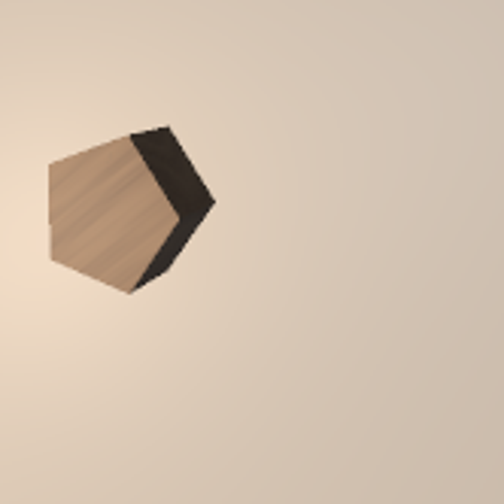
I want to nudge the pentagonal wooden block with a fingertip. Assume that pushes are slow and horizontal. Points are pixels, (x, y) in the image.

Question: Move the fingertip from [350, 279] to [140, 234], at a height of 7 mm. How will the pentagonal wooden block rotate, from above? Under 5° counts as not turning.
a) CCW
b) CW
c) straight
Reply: b
